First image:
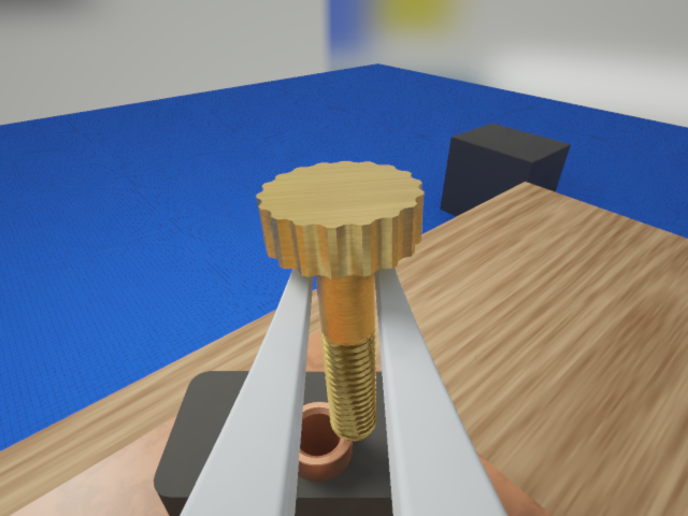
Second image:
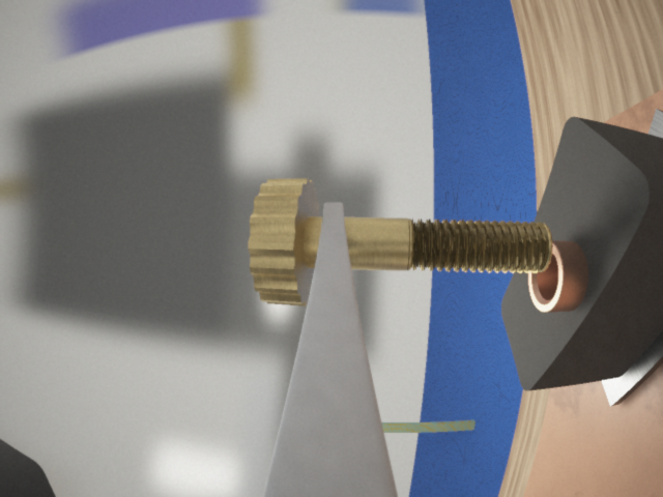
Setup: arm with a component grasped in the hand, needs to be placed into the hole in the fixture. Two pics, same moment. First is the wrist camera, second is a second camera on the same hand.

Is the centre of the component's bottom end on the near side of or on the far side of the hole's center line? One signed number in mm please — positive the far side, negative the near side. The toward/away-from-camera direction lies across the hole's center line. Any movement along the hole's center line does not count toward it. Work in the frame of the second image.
-10
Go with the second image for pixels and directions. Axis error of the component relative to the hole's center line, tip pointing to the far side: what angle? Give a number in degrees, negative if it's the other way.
-4
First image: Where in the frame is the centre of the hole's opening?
[318, 431]
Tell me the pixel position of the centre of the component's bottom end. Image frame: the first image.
[353, 421]
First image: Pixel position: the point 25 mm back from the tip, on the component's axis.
[351, 381]
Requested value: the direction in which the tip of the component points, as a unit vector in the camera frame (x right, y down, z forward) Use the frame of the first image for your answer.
[0.05, 0.85, 0.53]
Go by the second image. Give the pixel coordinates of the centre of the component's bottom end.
[542, 247]
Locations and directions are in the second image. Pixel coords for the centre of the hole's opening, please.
[544, 276]
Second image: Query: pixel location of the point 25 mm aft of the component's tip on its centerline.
[483, 246]
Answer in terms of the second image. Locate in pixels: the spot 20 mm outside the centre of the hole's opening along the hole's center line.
[502, 276]
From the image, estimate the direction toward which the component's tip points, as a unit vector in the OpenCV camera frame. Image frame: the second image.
[0.99, 0.02, -0.14]
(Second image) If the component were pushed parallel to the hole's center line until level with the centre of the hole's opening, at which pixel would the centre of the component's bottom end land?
[557, 248]
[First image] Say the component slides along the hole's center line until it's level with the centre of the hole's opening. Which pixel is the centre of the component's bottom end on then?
[353, 430]
